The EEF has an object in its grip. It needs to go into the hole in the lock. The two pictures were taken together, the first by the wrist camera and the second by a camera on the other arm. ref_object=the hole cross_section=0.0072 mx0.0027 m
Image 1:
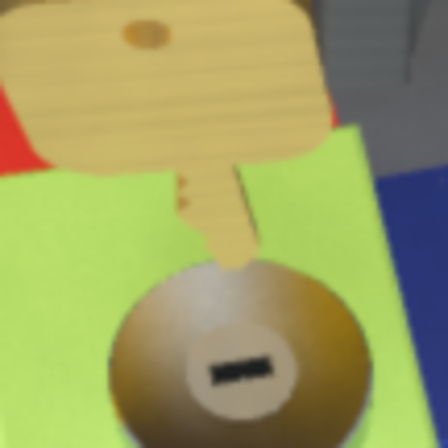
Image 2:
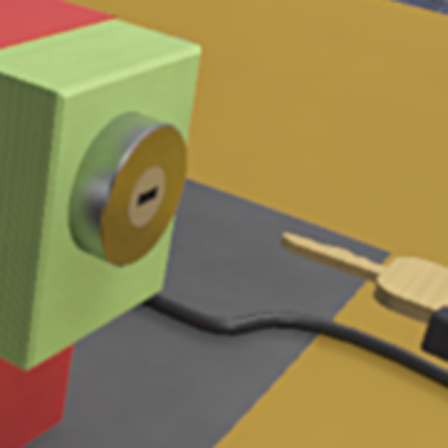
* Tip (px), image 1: [232, 260]
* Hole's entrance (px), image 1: [241, 370]
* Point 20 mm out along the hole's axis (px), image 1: [233, 286]
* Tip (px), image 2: [282, 239]
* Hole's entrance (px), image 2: [147, 196]
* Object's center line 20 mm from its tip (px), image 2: [383, 274]
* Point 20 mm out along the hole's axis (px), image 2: [234, 232]
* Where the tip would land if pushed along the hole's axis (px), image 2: [149, 184]
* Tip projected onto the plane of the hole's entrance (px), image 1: [244, 390]

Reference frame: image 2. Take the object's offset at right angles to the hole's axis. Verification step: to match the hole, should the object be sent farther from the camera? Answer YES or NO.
YES

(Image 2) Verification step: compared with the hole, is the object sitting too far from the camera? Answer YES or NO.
NO

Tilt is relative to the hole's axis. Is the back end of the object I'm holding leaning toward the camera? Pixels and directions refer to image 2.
No.

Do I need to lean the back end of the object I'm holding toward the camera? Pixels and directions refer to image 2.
Yes.

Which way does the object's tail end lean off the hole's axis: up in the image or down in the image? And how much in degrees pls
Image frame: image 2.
Up, 3 deg

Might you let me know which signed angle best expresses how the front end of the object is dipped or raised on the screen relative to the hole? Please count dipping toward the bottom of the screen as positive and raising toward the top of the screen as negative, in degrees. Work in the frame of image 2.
+3°
